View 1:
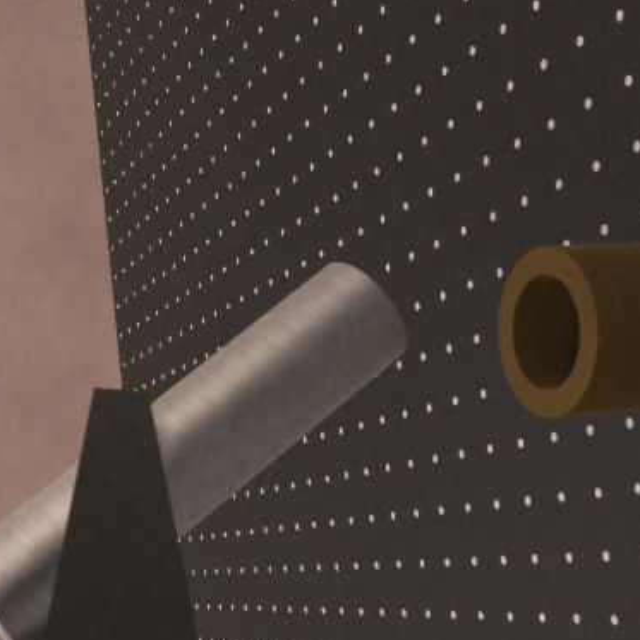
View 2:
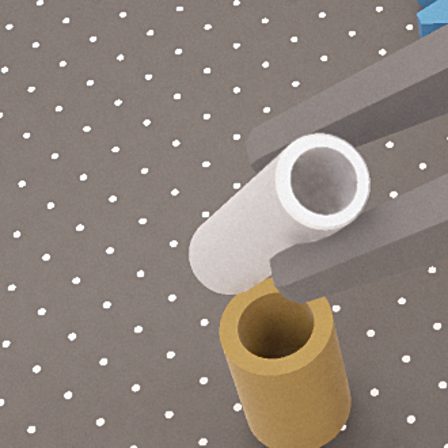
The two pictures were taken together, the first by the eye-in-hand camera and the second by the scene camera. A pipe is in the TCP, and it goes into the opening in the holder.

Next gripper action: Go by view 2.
Swing the pipe's rear end 16 degrees left and 29 degrees farther from the camera, pivoting on its tip. Move the pipe 4.5 mm right and 2.2 mm closer to the camera. Then push it straight in.
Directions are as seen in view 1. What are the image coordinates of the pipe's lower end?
(363, 310)
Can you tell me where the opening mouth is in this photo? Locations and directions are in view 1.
(544, 332)
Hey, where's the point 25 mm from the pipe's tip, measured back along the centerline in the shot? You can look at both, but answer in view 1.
(210, 434)
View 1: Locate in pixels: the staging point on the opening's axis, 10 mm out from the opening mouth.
(472, 336)
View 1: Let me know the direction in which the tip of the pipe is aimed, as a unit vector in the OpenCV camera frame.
[0.76, -0.59, 0.27]
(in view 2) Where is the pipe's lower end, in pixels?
(228, 254)
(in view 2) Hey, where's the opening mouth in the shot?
(276, 325)
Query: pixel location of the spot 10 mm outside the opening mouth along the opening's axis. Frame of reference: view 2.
(267, 296)
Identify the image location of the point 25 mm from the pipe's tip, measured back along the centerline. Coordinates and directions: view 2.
(264, 226)
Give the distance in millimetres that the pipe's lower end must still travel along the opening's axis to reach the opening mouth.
22.7 mm
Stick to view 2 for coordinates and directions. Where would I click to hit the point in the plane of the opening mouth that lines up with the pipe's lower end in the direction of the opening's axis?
(249, 322)
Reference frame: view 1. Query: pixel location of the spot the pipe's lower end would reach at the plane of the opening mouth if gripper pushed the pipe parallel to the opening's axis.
(528, 302)
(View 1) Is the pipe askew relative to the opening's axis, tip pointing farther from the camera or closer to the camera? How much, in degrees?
5 degrees farther
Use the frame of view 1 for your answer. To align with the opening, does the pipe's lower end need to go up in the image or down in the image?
down
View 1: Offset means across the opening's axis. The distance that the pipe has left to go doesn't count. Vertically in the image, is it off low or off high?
High
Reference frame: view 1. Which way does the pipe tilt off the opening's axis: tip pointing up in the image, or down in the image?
up
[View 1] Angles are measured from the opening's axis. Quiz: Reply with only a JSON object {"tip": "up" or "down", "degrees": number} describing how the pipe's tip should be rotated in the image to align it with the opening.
{"tip": "down", "degrees": 32}
